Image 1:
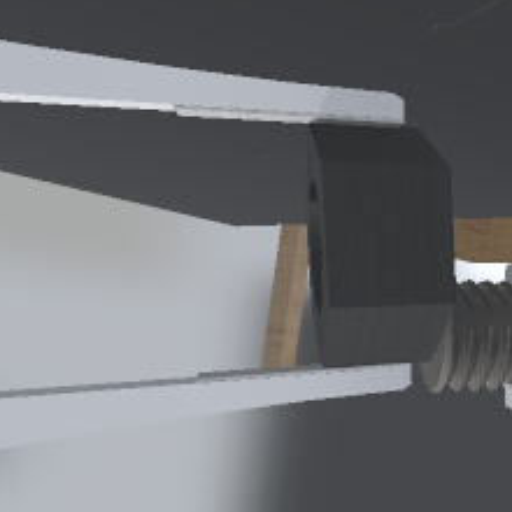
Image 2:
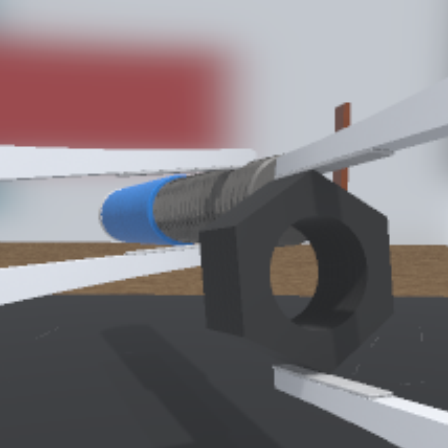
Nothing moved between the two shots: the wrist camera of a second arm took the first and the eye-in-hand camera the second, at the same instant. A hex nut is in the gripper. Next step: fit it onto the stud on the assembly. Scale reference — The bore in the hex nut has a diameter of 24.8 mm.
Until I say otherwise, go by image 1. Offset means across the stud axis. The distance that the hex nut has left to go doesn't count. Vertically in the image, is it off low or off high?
High
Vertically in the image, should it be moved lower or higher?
Lower
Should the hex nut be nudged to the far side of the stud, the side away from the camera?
Yes
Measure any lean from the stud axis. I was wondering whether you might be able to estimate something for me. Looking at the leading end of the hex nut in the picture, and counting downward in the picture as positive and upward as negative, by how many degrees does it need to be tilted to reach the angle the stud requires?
+3°
